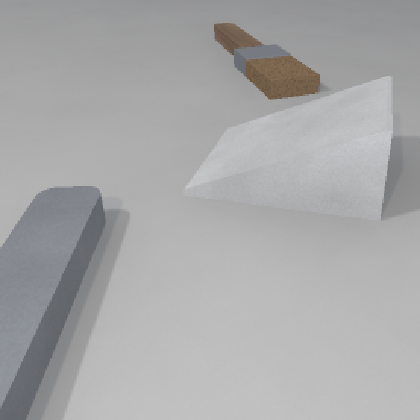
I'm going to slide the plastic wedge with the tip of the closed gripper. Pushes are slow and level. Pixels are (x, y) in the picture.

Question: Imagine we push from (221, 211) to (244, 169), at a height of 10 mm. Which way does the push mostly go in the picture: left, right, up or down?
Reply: up

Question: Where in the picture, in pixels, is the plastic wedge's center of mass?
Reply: (318, 147)

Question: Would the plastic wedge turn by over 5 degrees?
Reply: Yes
